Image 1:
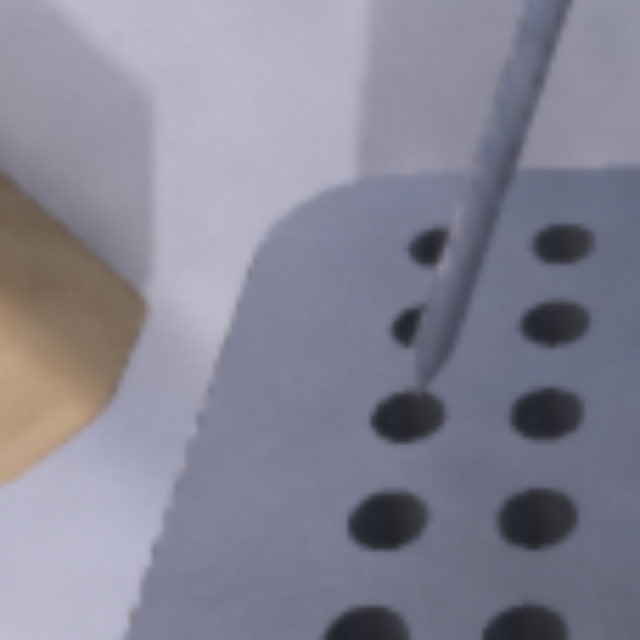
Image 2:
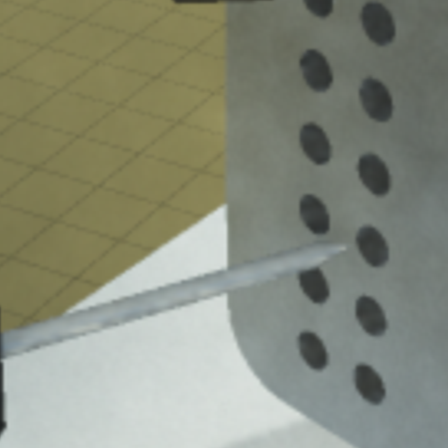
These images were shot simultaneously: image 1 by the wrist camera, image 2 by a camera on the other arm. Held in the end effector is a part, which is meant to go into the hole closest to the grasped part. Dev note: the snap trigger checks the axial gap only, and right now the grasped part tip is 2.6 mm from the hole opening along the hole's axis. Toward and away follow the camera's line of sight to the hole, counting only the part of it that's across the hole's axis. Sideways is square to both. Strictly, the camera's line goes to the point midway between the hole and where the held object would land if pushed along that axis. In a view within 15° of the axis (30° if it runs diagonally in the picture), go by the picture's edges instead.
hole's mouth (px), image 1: [408, 416]
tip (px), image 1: [417, 394]
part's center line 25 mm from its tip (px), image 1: [522, 80]
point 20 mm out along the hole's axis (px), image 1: [375, 169]
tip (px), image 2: [349, 244]
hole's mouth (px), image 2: [372, 246]
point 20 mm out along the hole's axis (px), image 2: [242, 317]
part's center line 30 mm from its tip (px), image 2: [95, 318]
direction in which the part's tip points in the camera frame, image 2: [0.89, -0.20, 0.42]
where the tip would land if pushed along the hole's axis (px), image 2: [366, 236]
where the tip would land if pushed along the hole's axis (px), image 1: [421, 425]
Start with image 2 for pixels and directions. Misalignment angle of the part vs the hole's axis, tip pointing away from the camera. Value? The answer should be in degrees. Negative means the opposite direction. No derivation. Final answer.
-18.0
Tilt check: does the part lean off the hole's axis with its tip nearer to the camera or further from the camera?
nearer
